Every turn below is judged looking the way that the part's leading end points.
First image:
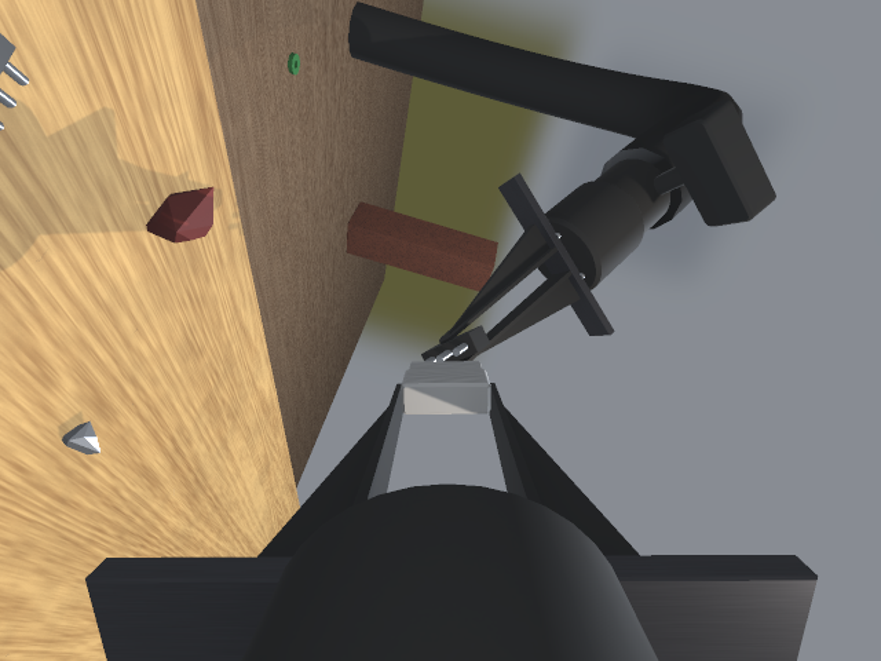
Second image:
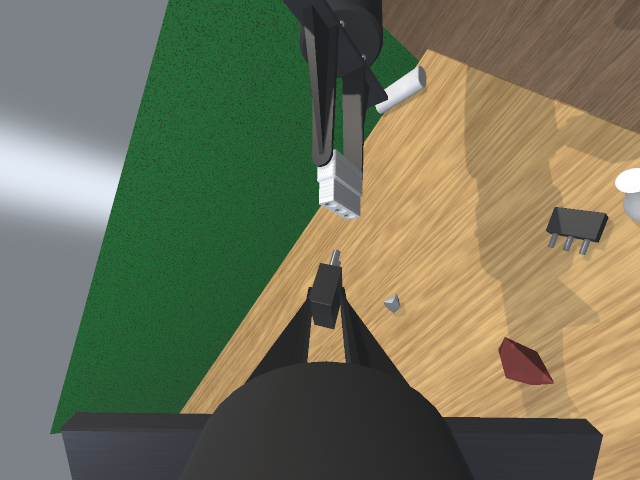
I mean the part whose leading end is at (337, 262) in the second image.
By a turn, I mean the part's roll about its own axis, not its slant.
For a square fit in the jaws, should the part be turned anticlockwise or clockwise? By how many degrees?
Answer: Clockwise, 4 degrees

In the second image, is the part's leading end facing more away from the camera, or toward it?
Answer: Away
